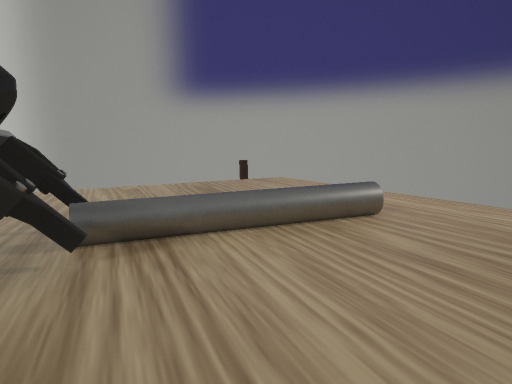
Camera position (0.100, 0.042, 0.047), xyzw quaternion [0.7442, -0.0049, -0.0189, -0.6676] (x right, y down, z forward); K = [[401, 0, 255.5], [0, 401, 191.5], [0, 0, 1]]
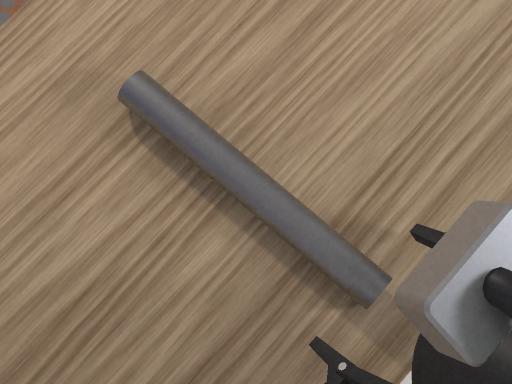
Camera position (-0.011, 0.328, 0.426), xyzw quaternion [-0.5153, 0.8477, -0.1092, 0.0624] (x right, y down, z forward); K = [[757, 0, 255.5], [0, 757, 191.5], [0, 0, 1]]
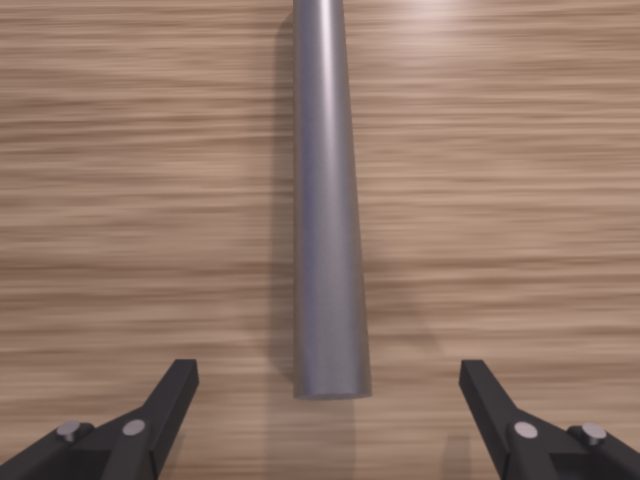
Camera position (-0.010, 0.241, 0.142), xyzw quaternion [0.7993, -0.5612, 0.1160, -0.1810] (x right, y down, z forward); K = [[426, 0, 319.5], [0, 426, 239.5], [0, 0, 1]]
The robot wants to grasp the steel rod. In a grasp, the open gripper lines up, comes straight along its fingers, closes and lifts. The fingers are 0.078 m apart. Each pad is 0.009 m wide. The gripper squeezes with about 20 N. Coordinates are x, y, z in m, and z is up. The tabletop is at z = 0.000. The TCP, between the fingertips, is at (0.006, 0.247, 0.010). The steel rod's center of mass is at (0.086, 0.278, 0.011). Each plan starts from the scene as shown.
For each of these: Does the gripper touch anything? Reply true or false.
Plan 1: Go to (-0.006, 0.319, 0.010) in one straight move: true
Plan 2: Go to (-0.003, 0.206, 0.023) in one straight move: false
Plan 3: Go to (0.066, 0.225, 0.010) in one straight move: true
